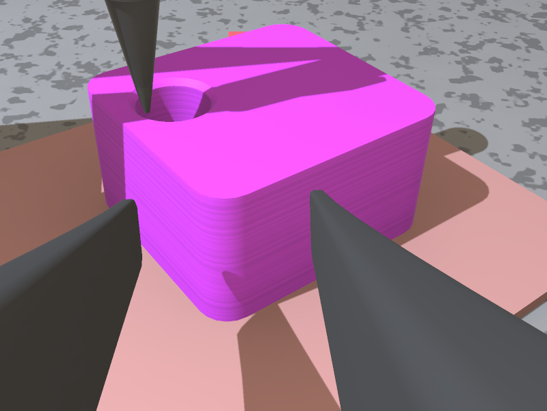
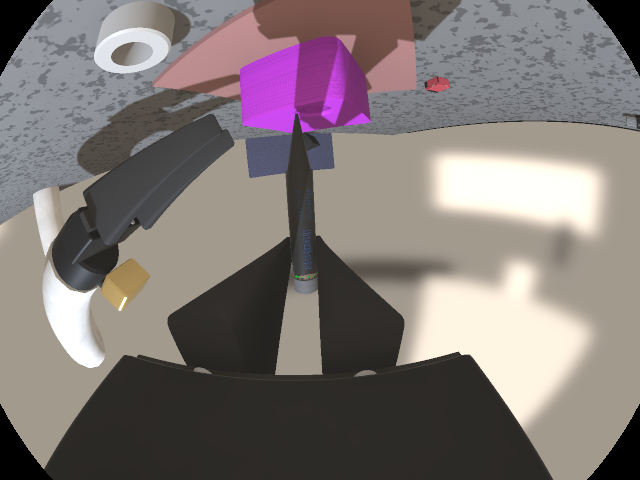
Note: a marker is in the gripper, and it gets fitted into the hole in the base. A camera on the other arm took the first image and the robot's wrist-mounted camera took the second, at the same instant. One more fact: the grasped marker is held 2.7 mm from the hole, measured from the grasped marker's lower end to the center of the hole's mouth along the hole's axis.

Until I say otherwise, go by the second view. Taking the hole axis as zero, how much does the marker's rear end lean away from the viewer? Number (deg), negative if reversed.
-1.1
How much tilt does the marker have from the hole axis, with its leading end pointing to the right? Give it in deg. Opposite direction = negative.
2.8
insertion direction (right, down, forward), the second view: [-0.09, -0.95, -0.30]
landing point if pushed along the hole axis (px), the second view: x=296, y=110
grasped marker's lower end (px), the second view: x=296, y=113
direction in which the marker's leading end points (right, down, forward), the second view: [-0.04, -0.96, -0.28]
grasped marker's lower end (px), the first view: x=147, y=111
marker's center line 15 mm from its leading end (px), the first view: x=141, y=64
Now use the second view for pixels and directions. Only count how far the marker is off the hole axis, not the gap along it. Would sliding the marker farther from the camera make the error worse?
No
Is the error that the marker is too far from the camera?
No
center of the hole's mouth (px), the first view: x=172, y=98
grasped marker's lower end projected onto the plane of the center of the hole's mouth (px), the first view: x=147, y=119
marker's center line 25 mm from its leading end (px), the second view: x=298, y=151
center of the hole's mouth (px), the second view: x=313, y=111
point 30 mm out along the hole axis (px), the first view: x=165, y=1
